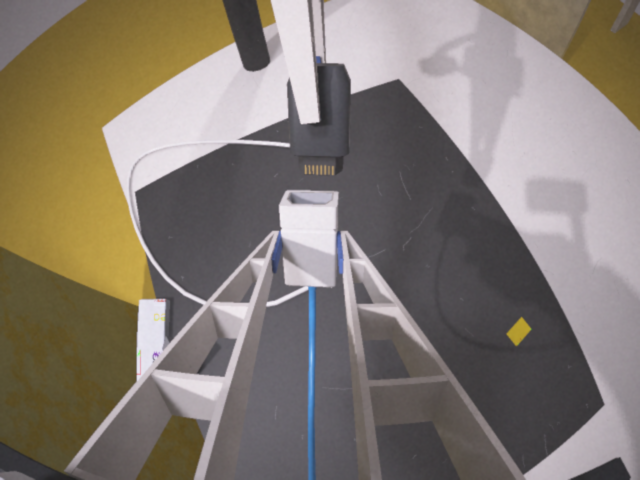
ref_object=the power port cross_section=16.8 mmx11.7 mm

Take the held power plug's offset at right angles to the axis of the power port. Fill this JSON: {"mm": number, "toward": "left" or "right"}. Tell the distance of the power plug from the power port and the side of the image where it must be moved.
{"mm": 4, "toward": "left"}
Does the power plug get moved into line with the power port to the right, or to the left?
left
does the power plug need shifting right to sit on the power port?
no
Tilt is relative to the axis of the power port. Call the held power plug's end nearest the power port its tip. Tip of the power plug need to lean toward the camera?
Yes
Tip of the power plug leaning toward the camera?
No
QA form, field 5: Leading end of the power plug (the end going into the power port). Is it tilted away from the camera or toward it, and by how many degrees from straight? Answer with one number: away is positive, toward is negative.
6°
